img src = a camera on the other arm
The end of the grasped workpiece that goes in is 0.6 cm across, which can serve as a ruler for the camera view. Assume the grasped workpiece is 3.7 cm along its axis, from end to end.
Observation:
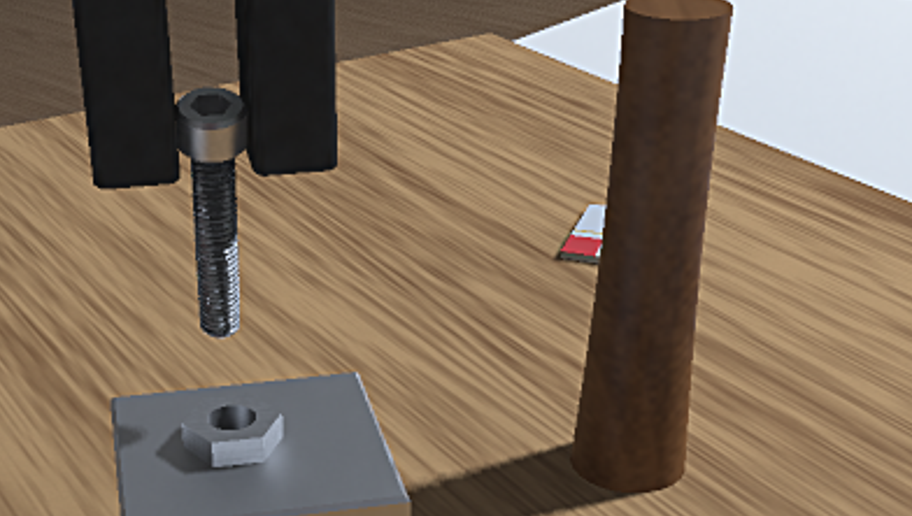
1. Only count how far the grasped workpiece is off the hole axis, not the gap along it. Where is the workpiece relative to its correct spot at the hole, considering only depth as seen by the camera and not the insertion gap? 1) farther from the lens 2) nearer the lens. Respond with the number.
1
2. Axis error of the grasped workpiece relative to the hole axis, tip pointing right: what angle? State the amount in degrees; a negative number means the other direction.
-1
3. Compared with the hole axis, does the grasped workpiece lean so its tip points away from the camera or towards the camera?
Away
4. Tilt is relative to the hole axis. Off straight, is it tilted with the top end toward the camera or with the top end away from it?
Top toward
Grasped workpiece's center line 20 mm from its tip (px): [215, 214]
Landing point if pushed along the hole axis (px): [224, 388]
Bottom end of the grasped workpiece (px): [220, 325]
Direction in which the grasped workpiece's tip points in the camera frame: [-0.02, 0.68, 0.74]
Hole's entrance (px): [232, 417]
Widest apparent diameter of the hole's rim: 49 px
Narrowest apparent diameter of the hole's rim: 25 px
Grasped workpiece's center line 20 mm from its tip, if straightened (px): [210, 195]
